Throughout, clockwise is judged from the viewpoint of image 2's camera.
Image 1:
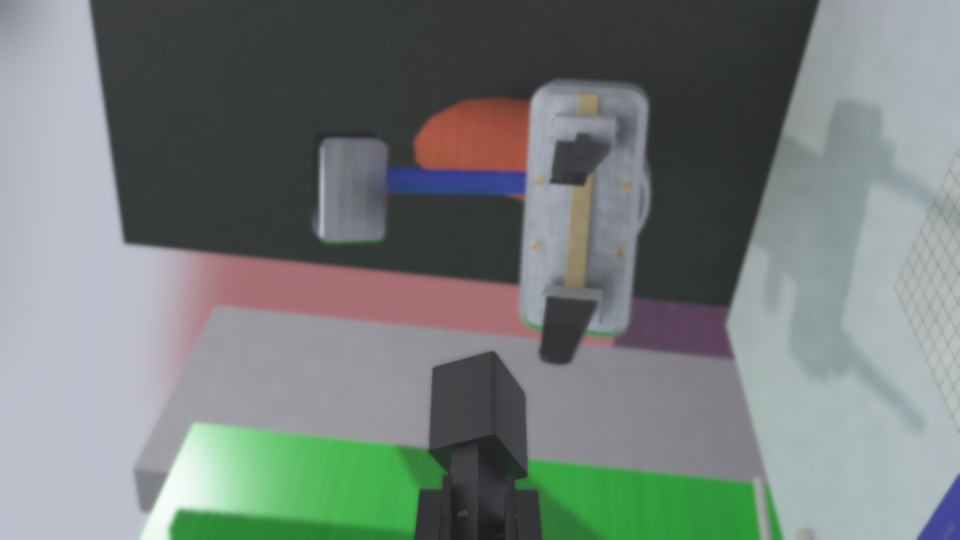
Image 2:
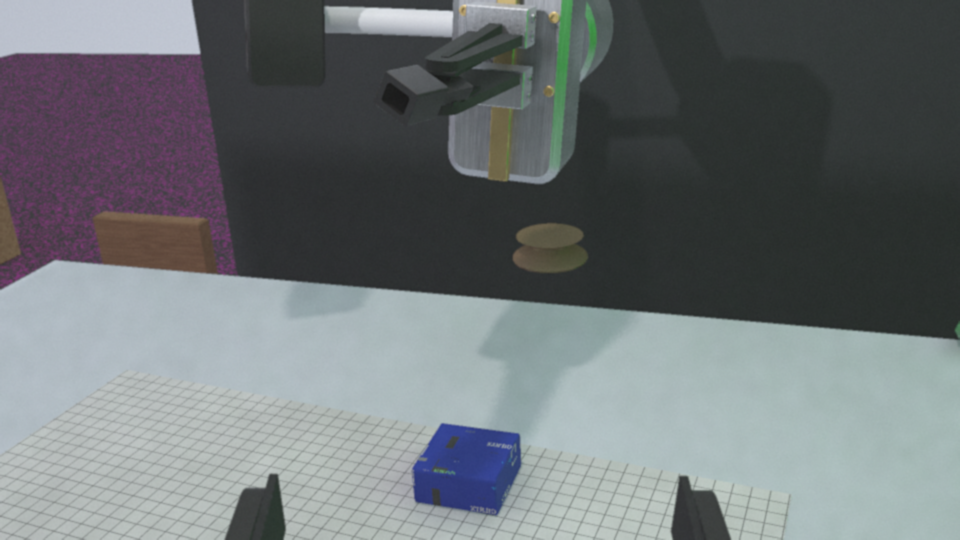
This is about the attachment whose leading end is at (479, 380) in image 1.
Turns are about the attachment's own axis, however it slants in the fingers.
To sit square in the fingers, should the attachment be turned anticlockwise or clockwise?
anticlockwise

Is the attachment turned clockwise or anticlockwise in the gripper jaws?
clockwise
